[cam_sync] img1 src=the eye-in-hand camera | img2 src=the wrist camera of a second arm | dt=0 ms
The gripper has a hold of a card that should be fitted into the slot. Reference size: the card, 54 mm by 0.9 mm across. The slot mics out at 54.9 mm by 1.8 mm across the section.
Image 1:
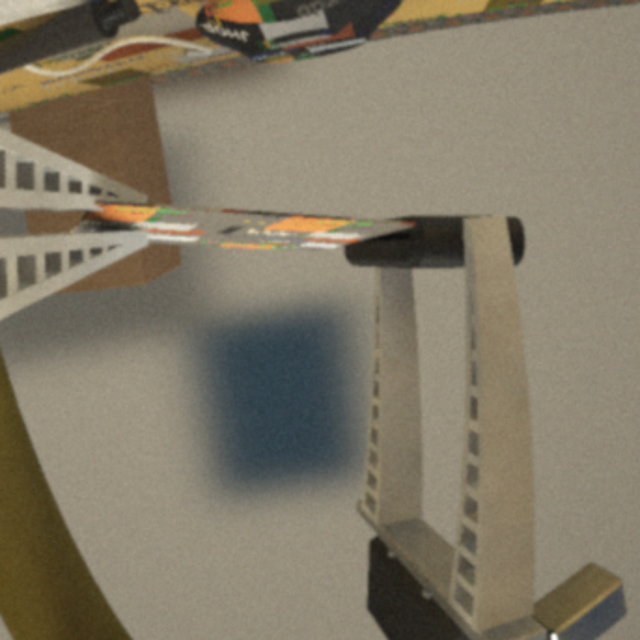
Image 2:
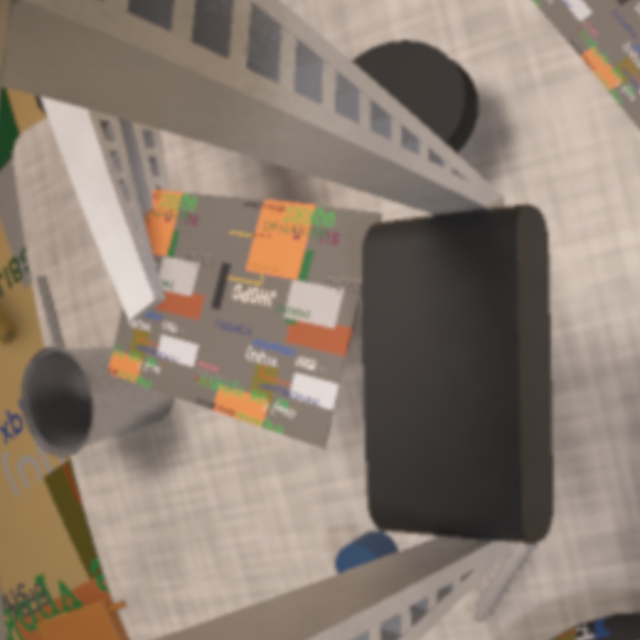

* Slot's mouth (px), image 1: [375, 238]
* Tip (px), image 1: [362, 238]
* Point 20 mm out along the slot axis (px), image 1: [316, 238]
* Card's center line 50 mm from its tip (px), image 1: [209, 229]
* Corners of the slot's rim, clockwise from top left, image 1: [348, 237], [409, 232], [409, 239], [348, 242]
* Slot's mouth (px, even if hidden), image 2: [381, 370]
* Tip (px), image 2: [352, 330]
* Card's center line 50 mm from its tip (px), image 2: [207, 298]
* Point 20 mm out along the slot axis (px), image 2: [310, 372]
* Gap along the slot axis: 7.7 mm
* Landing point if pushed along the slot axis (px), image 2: [380, 328]
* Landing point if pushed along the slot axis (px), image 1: [385, 238]
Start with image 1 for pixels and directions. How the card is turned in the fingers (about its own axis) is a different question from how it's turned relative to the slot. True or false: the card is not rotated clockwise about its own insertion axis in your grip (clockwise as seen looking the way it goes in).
True
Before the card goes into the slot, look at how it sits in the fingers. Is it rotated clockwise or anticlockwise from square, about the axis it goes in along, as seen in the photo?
It's rotated anticlockwise from square.
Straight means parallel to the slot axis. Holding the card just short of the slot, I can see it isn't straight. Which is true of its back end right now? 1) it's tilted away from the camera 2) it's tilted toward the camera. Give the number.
2
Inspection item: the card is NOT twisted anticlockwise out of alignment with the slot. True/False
False
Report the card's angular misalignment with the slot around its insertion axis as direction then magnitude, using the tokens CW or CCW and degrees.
CCW 7
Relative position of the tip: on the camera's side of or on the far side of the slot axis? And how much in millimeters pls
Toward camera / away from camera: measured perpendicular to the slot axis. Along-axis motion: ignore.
Camera's side, 8.9 mm
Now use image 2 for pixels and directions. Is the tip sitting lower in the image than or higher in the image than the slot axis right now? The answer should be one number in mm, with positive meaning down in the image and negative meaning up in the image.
-8.9
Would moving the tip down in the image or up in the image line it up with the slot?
Down
